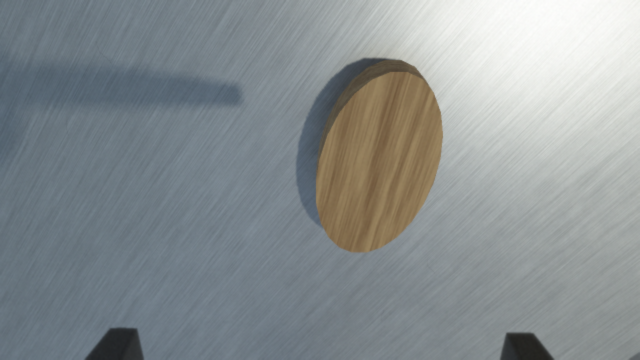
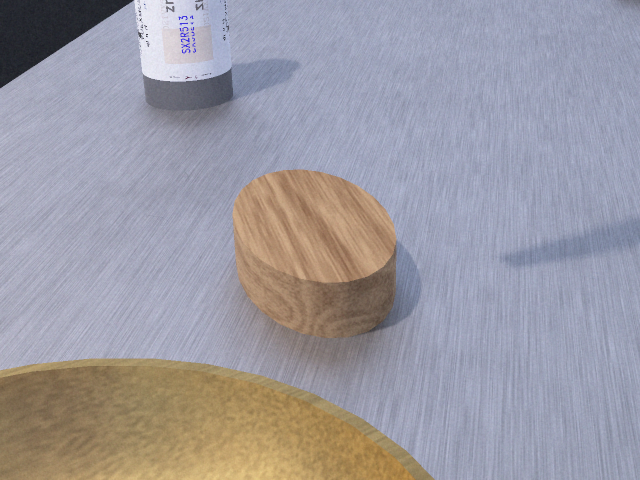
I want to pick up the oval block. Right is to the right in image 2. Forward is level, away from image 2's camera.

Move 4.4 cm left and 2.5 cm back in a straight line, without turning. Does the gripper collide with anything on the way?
No.
